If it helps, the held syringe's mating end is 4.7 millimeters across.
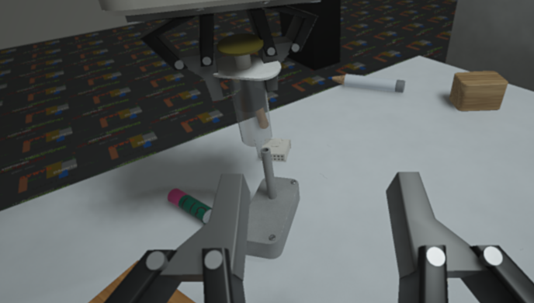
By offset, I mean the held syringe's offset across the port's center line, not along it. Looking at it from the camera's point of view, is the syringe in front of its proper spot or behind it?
front
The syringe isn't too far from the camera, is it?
No, it isn't.
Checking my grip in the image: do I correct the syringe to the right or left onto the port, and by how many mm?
Right, 4.4 mm
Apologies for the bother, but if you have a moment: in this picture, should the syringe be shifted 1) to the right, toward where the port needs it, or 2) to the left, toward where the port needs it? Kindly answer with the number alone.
1
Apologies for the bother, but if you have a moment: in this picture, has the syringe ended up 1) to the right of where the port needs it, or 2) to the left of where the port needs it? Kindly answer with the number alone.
2
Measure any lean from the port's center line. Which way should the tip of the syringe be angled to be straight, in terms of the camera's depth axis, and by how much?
Toward the camera, 7°
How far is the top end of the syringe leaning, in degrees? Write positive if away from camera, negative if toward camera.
-7°
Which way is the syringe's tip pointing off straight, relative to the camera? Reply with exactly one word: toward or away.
away
